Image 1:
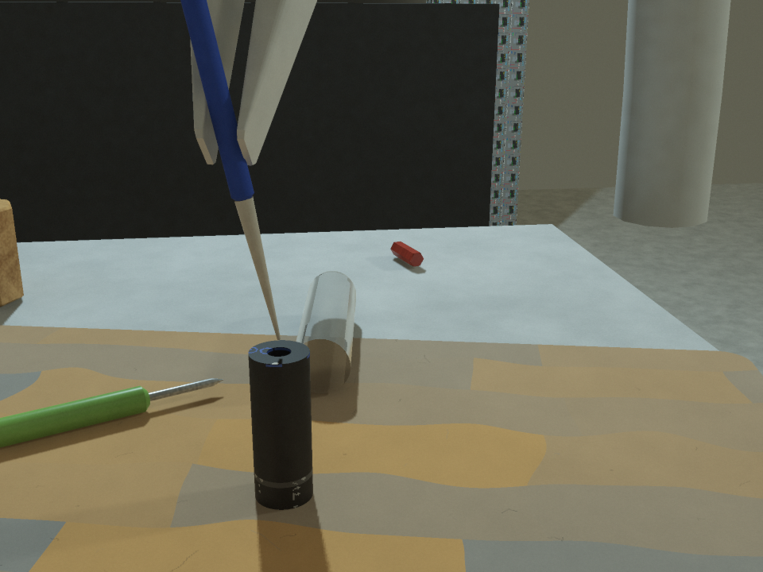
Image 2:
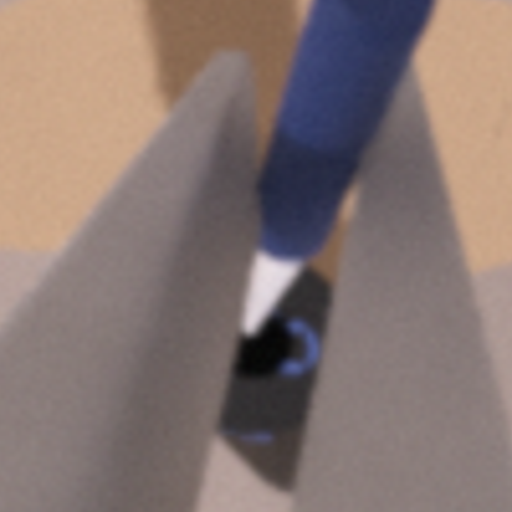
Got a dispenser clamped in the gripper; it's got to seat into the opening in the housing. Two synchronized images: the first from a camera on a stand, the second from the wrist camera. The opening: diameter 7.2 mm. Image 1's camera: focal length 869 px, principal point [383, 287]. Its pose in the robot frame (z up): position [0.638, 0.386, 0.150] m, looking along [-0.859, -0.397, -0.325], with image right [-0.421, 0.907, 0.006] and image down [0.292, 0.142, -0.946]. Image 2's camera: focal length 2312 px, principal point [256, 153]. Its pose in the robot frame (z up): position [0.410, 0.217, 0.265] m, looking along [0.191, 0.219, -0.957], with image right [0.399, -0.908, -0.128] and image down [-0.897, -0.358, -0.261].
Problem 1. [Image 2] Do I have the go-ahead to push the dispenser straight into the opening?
Not yet. Tilt the dispenser's rear end 12° left, pivoting on its bottom. Then push it straight in.
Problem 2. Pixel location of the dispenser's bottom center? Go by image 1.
[279, 339]
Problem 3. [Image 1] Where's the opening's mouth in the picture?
[279, 351]
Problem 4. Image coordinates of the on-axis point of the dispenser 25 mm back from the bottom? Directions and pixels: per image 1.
[258, 259]
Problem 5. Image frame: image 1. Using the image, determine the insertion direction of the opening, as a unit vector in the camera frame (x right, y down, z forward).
[-0.01, 0.95, 0.32]
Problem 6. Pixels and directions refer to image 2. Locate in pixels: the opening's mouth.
[256, 342]
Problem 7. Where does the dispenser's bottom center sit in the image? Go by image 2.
[248, 327]
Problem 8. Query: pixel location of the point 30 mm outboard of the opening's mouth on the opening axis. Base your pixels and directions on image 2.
[210, 276]
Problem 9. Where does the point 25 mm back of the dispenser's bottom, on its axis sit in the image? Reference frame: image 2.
[269, 272]
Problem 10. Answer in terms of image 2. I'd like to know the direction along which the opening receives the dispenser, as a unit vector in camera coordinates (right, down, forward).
[0.13, 0.26, 0.96]
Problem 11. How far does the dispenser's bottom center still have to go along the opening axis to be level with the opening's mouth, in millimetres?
4.2 mm
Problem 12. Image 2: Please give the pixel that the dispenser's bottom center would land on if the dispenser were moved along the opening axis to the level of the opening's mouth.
[254, 335]
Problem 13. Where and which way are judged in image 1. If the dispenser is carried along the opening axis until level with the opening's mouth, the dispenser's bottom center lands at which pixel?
[279, 352]
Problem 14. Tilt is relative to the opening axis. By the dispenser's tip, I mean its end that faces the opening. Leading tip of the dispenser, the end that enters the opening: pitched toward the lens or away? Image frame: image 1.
Toward the lens
